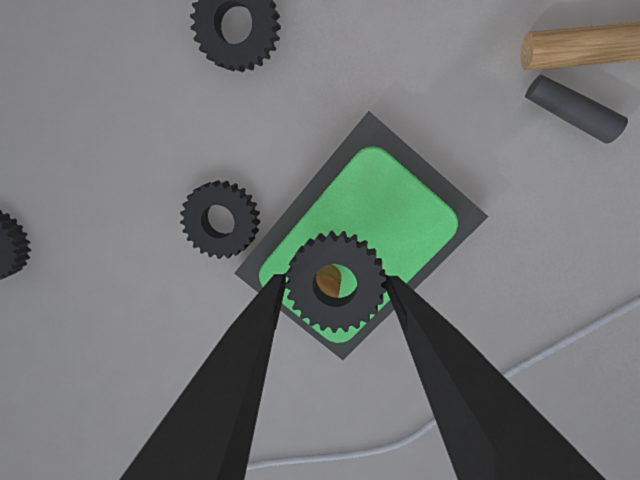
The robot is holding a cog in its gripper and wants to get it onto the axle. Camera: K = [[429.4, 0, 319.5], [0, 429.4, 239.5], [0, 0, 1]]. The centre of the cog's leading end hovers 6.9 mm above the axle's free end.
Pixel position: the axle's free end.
(322, 292)
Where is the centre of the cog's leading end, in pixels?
(337, 277)
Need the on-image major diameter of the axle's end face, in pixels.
25 px
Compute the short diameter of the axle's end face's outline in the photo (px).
23 px
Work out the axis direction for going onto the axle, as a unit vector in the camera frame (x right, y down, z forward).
[0.11, -0.28, 0.96]
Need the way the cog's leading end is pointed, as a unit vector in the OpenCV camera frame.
[0.13, -0.22, 0.97]
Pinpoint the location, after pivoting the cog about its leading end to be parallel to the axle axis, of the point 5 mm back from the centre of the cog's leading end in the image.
(336, 282)
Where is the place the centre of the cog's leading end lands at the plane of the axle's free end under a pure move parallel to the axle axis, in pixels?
(338, 271)
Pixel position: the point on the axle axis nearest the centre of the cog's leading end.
(320, 299)
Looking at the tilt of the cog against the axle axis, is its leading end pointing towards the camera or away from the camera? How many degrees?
away, 3°
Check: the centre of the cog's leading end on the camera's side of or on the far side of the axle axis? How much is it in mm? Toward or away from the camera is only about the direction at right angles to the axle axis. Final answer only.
camera's side, 10.5 mm
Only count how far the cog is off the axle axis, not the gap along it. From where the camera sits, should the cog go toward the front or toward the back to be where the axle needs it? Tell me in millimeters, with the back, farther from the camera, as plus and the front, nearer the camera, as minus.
+10.5 mm
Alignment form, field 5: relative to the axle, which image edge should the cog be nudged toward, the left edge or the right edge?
Left edge
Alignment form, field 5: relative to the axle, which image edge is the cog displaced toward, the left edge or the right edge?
Right edge
